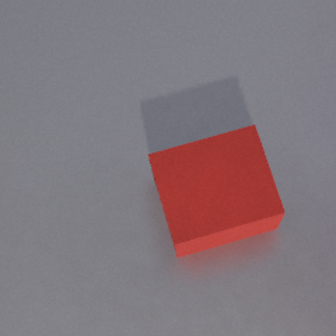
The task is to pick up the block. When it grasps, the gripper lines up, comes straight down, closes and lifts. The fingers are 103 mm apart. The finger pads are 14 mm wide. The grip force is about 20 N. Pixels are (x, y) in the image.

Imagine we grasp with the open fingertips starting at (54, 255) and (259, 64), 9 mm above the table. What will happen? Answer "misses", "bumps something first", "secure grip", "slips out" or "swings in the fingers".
slips out
